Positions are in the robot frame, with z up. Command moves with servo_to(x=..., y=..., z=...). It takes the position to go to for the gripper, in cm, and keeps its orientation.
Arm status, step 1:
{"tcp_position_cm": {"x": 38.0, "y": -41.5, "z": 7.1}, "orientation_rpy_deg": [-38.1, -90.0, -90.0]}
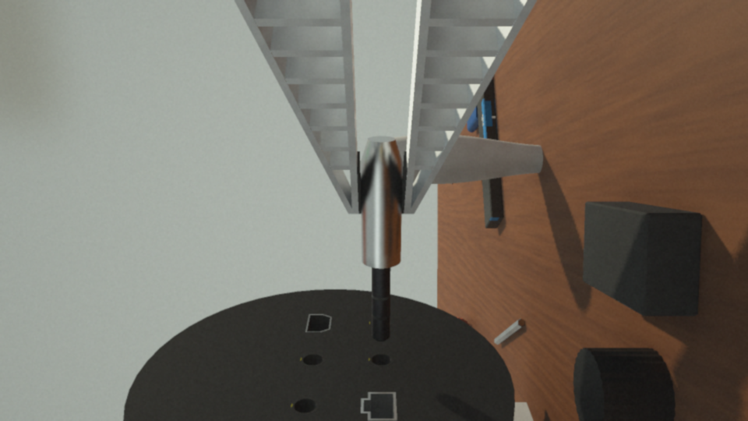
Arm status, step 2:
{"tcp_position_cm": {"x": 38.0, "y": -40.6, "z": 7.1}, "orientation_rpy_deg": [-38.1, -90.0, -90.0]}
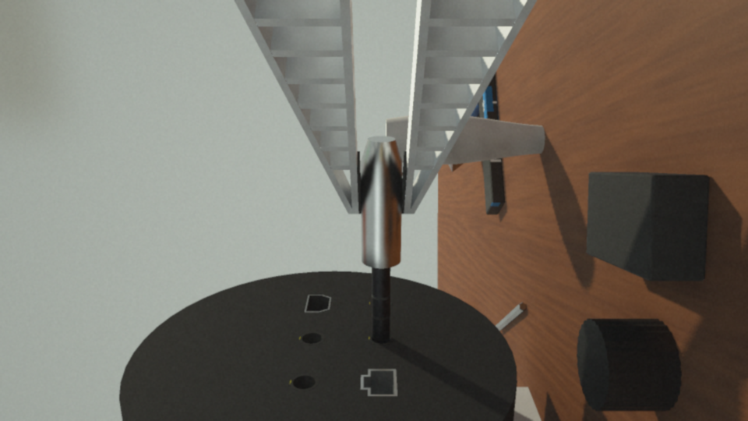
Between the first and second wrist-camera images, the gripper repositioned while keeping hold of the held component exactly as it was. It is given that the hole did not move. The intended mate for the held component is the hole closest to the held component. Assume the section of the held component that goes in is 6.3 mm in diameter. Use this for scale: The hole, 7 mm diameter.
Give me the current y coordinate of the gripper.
-40.6 cm

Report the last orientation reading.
[-38.1, -90.0, -90.0]

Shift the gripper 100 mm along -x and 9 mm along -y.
servo_to(x=28.0, y=-41.5, z=7.1)

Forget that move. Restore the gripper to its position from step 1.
servo_to(x=38.0, y=-41.5, z=7.1)
